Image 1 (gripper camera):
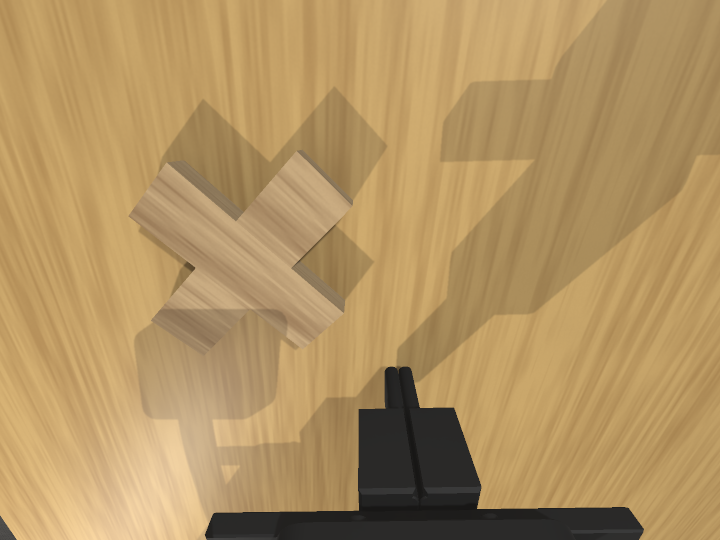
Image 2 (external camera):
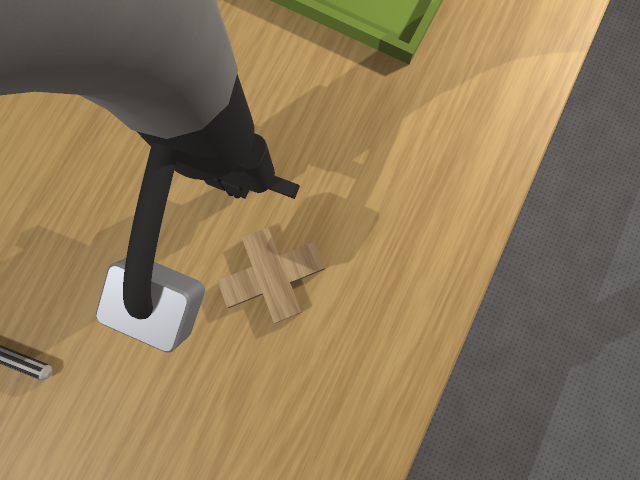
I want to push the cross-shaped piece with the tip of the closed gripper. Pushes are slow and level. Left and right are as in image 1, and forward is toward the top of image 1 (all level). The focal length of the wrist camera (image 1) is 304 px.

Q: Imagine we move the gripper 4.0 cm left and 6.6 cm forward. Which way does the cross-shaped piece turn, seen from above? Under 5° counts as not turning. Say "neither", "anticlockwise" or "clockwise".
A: anticlockwise

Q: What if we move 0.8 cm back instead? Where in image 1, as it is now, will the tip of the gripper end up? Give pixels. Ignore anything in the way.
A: (396, 398)

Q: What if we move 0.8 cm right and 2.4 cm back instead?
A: (412, 423)
